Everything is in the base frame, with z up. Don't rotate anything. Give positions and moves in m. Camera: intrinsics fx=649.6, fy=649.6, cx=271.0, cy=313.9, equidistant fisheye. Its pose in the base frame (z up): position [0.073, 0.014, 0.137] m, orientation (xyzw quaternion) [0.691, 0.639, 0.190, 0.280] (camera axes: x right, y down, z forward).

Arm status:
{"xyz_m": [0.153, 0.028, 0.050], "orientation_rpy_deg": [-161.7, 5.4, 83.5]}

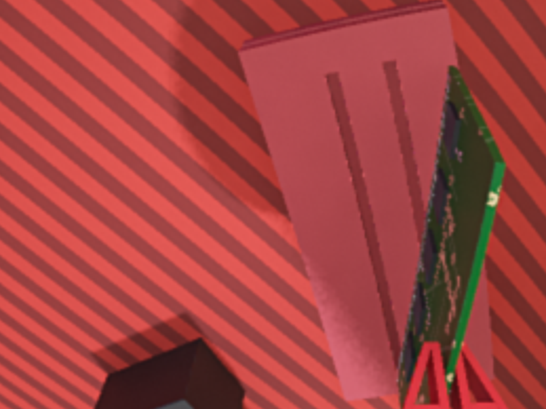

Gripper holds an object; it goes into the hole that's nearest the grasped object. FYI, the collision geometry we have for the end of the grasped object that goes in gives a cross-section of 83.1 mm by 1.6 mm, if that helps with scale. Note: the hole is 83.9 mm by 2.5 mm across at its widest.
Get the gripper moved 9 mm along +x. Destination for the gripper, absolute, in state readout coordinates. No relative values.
[0.162, 0.028, 0.050]
